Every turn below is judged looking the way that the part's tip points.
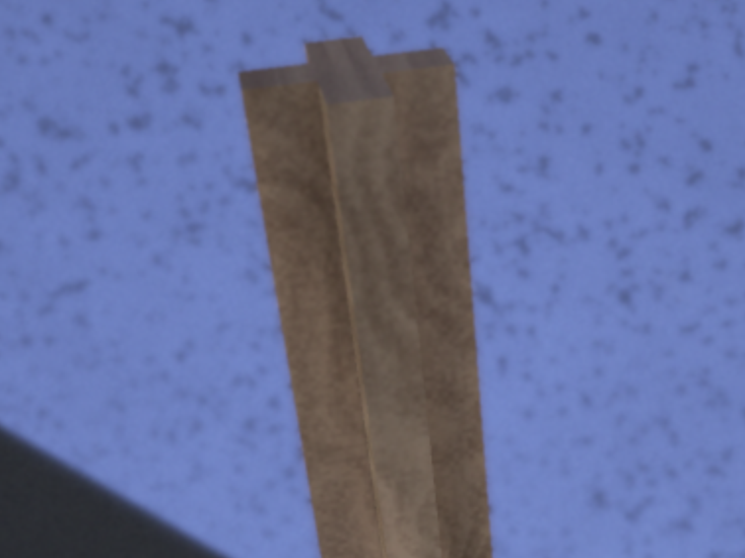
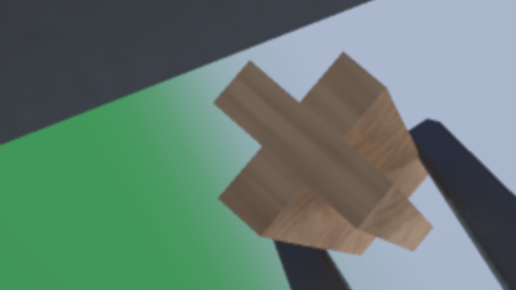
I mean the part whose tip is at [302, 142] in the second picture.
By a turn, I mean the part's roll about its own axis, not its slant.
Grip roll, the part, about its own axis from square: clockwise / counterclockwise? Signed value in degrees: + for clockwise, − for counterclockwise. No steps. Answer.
16.5
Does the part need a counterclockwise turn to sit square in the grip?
yes
